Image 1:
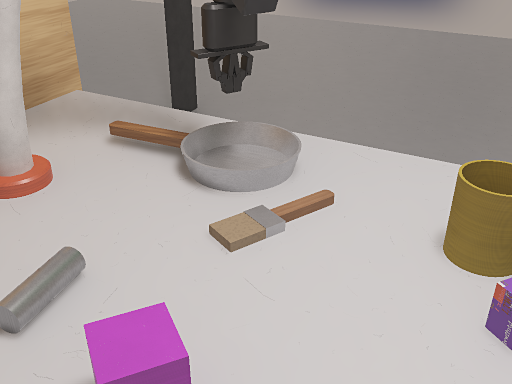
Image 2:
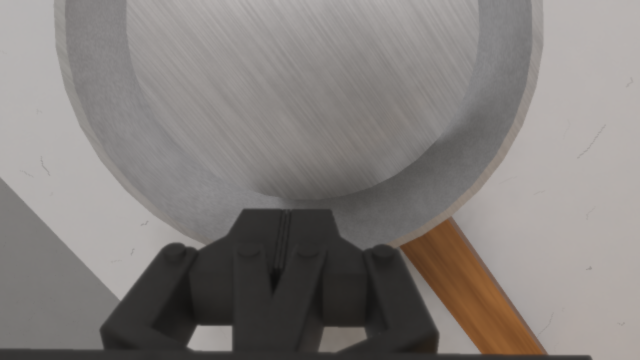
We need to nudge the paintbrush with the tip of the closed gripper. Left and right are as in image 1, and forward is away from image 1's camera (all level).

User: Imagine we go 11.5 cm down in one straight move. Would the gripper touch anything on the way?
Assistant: Yes
